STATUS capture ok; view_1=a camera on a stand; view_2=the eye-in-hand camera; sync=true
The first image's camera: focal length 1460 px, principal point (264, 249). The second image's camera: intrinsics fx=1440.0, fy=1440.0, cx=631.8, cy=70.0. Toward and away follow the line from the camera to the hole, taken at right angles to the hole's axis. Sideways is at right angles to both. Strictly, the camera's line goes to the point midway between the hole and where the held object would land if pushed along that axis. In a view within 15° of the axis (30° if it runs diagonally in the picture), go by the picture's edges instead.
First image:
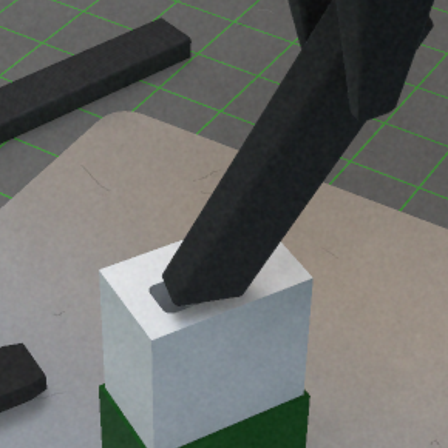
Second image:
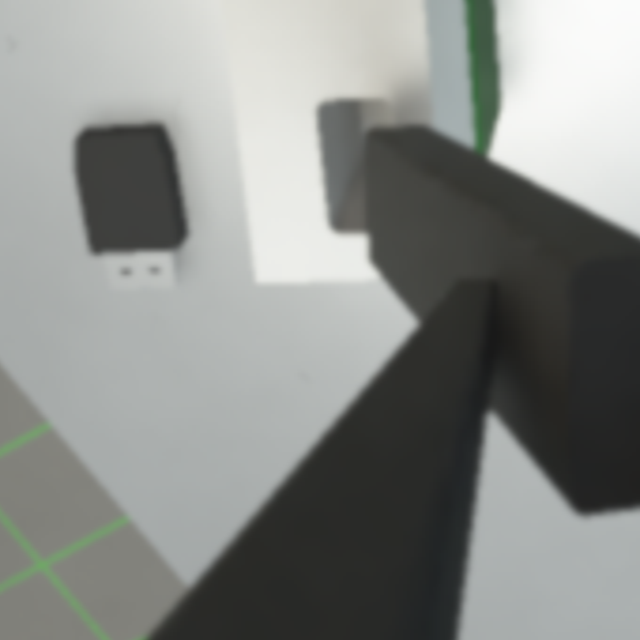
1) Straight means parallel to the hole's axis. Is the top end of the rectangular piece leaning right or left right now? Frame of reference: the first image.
Right

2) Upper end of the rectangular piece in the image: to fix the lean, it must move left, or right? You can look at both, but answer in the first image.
left

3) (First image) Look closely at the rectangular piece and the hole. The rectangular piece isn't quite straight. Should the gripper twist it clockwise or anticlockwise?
anticlockwise

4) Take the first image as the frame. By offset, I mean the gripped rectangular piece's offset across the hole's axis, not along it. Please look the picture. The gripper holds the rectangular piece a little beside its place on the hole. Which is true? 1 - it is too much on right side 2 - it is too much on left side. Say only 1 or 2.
1

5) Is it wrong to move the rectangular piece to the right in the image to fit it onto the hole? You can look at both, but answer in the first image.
Yes

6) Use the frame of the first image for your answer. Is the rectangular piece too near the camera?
Yes

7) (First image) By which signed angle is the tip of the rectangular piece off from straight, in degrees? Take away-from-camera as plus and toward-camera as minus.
+12°
